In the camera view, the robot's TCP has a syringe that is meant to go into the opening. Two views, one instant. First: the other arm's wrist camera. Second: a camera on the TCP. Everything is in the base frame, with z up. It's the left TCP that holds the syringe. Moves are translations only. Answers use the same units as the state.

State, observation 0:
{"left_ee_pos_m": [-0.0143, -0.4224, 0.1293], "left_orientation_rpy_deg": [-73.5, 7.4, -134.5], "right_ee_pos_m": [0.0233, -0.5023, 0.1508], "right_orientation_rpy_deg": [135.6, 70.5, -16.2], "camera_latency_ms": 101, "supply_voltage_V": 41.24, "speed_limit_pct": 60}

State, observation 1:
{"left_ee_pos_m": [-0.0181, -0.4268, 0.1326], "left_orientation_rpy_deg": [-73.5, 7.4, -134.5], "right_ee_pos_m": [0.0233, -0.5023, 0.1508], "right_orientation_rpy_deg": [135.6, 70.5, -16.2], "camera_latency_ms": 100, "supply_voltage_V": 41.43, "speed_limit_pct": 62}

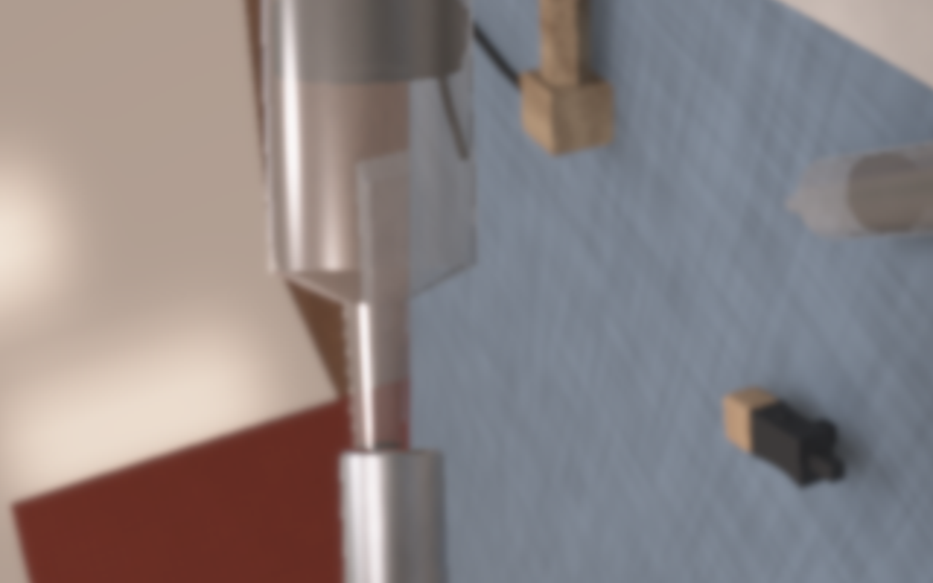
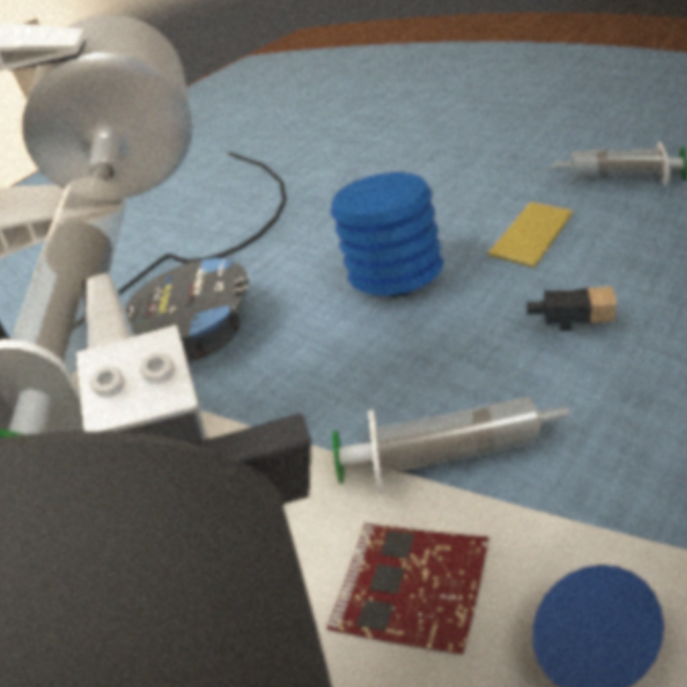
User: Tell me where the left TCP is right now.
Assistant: [-0.0181, -0.4268, 0.1326]
